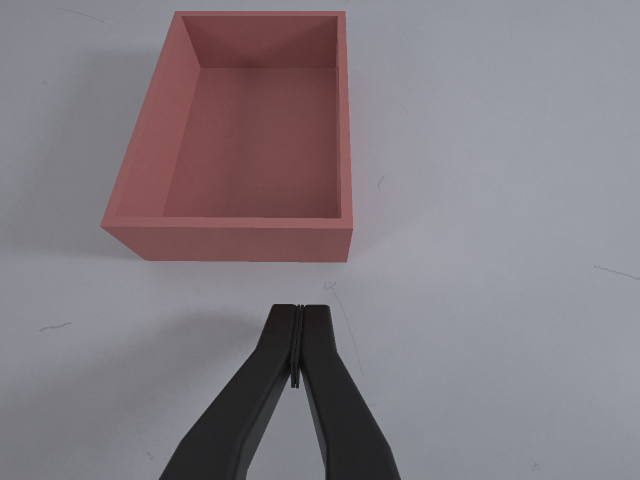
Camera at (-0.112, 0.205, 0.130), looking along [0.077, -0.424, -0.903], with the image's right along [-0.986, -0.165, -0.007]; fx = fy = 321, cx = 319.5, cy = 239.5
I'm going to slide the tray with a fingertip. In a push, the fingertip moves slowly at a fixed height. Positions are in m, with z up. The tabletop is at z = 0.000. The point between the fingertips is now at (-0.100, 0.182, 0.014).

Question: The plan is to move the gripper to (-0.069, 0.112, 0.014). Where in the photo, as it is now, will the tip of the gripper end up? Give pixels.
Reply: (263, 154)

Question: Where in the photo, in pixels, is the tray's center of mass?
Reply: (255, 133)

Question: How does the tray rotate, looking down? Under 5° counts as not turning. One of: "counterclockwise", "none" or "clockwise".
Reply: none
